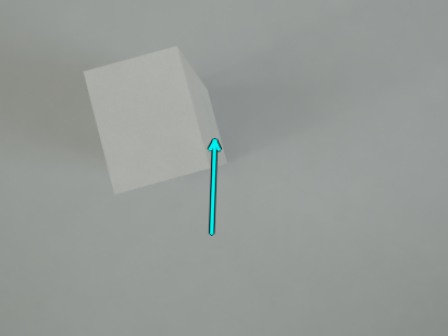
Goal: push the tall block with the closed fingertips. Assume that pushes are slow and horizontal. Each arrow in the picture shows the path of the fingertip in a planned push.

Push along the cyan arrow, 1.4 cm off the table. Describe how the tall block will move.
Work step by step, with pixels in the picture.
The push goes from [211, 233] to [214, 140].
In the picture, it goes mostly up.
The center of mass is at [172, 128]. Projected to the push's height, it's at [185, 132].
The push's line passes right of the center of mass.
Pushing up, right of the center of mass, turns it counterclockwise.
Answer: It slides, and turns counterclockwise by about 30° (seen from above).
